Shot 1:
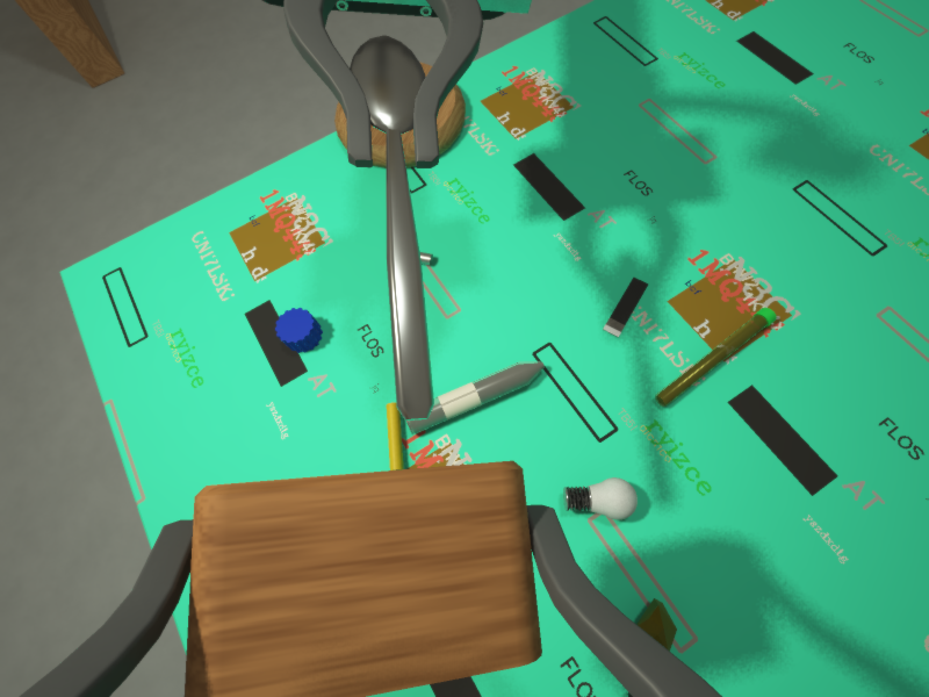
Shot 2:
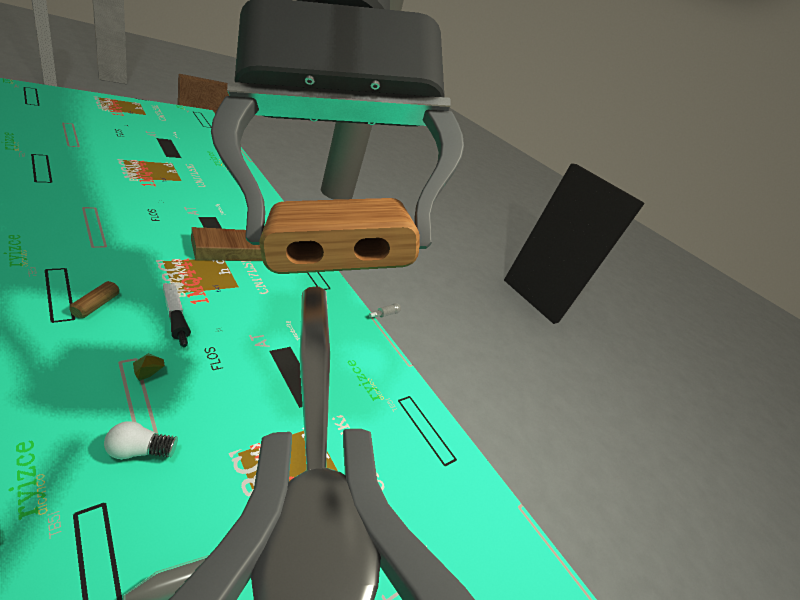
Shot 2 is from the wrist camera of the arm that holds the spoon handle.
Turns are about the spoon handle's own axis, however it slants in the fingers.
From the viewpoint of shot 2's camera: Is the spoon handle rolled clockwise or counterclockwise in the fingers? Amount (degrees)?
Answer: Counterclockwise, 5°

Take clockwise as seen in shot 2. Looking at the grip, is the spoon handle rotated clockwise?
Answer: No

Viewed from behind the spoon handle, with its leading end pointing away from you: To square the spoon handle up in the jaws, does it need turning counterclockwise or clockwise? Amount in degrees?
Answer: Clockwise, 5°
